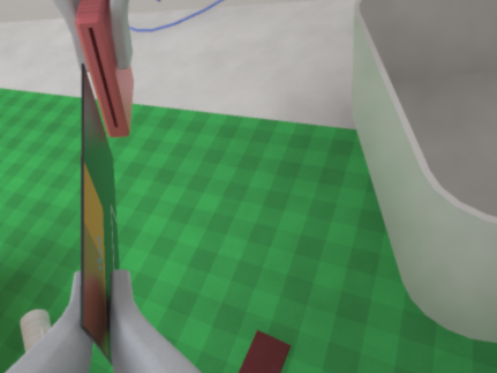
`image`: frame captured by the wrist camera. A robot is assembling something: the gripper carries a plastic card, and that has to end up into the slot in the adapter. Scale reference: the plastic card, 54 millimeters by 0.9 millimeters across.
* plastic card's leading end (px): [99, 116]
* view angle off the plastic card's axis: 46.4°
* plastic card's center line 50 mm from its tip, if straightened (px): [81, 233]
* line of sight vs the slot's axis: 42.5°
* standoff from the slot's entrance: 1.9 cm
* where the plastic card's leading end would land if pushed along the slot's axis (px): [104, 82]
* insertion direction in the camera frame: [0.03, -0.76, 0.65]
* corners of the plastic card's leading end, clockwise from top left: [82, 66], [84, 65], [112, 156], [110, 156]

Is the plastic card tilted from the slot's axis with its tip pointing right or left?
left

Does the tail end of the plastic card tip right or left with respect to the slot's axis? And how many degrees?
right, 7.6°

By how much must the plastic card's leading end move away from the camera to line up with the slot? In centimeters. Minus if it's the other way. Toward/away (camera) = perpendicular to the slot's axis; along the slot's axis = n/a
0.0
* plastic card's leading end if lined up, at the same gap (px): [99, 116]
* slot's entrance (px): [104, 83]
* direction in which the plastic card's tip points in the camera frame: [-0.10, -0.76, 0.64]

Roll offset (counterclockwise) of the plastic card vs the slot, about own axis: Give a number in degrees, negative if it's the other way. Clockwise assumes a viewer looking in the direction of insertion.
0.0

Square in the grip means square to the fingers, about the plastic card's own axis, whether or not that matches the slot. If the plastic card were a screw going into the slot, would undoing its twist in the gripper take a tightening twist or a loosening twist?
It would take a tightening twist of 11.9 degrees.

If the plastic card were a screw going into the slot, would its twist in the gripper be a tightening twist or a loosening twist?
It would be a loosening twist of 11.9 degrees.
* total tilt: 7.6°
